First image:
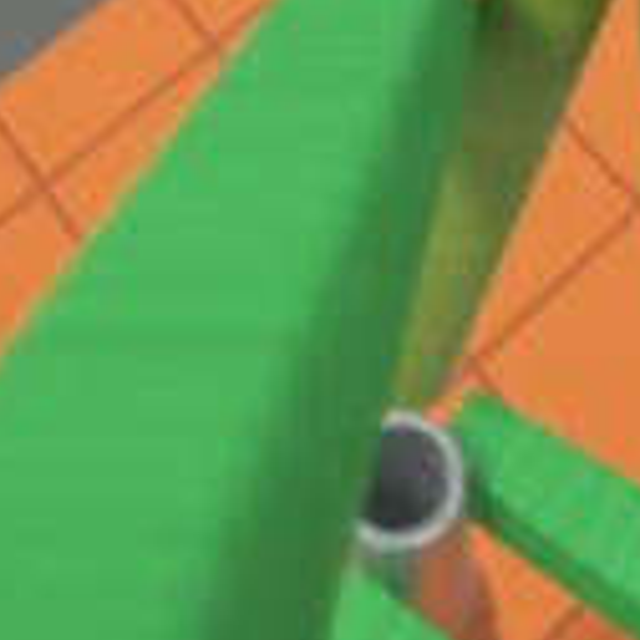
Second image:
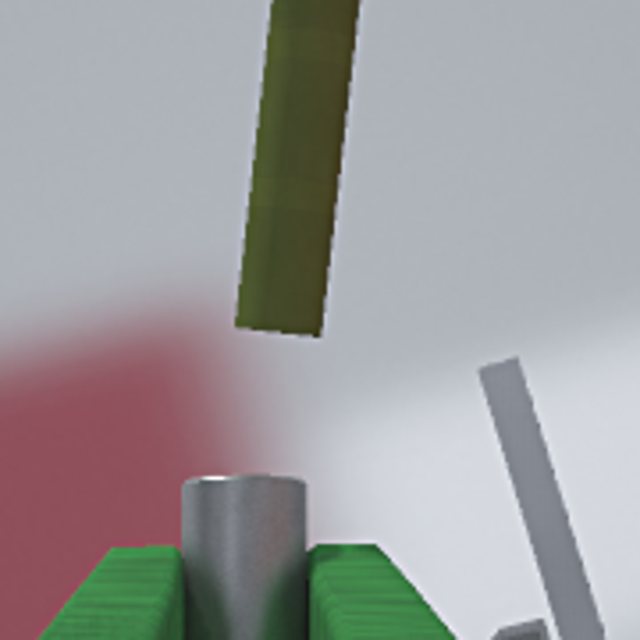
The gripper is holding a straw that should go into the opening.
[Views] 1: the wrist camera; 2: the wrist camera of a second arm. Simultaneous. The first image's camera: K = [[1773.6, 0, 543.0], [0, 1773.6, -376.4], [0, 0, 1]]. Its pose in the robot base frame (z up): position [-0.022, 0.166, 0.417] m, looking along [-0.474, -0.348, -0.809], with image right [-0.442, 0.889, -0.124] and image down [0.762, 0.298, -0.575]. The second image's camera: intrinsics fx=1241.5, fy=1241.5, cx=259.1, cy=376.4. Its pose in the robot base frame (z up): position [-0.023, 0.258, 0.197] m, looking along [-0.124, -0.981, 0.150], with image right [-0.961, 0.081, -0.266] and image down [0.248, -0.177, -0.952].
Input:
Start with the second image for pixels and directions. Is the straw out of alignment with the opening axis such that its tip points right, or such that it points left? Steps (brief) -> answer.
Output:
Tip at (277, 332)
30 mm back along its center line: (306, 85)
If it were straight, that would be at (274, 99)
The difference has a component of 30.7 px right
At about 8.11 px/mm, that's 30.7 / 8.11 = 3.8 mm
Its back end leans asin(3.8 / 30) = 7° that way, so its tip points left
Final answer: Left
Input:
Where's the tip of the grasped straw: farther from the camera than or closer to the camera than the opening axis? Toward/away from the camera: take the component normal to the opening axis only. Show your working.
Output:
The second image: tip at (277, 332), opening at (244, 481)
The first image: tip at (402, 362), opening at (397, 477)
Let g be the gap along the axis, d the offset away from the second image's camera, and s the offset to the right in the second image
s ≈ 4.2 mm
In the second image it looks 17.9 mm out along the axis: 1.0 g - 0.09 d = 17.9
In the first image it looks 2.3 mm across the axis (right is positive): -0.72 d + 0.69 s = 2.3
Solving: g = 18.0 mm, d = 0.8 mm
Final answer: Farther
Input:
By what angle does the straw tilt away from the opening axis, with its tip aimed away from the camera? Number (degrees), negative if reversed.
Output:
12
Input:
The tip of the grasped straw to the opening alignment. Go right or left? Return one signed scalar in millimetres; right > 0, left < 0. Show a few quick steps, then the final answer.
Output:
Tip at (277, 332), opening at (244, 481)
Gap along the axis ≈ 18.1 mm
Pushed straight in, it lands at (280, 481)
Its miss has a component of 35.8 px right
Scale that way ≈ 8.44 px/mm
Offset = 35.8 / 8.44 = 4.2 mm
Final answer: -4.2
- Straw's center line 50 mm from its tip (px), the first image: (505, 96)
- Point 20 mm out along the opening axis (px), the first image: (385, 392)
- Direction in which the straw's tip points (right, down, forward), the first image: [-0.23, 0.73, 0.64]
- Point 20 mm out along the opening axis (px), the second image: (242, 315)
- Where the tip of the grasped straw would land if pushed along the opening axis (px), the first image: (412, 439)
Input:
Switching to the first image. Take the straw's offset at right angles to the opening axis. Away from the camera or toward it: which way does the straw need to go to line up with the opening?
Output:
toward
